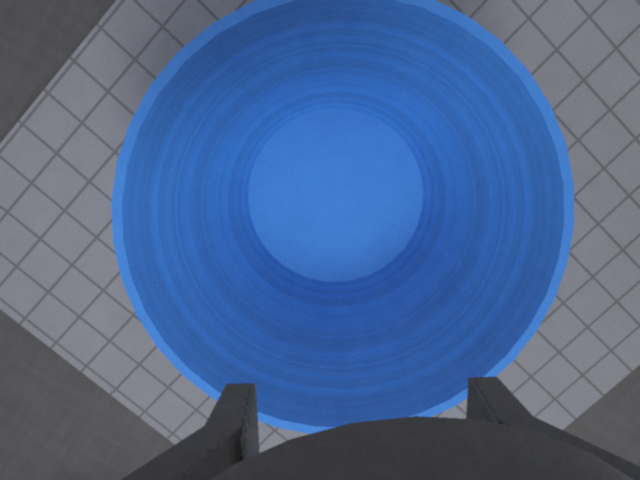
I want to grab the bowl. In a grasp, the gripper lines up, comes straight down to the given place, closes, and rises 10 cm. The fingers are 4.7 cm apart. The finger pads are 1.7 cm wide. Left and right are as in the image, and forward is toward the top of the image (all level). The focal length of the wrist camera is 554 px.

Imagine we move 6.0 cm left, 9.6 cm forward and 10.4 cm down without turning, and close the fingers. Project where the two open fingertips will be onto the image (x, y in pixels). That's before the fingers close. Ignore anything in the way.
(111, 23) and (241, 21)

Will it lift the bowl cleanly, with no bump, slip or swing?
No.

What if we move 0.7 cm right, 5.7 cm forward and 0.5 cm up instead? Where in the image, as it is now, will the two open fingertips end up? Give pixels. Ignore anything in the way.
(284, 165) and (529, 160)

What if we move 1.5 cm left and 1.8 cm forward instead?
(186, 343) and (403, 337)

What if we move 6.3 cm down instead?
(275, 313) and (415, 309)

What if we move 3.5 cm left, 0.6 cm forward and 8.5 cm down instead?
(184, 275) and (311, 272)

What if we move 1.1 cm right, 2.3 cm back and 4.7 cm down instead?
(308, 401) and (456, 397)

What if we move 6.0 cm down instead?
(274, 316) and (416, 312)

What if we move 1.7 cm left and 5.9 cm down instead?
(221, 318) and (364, 314)
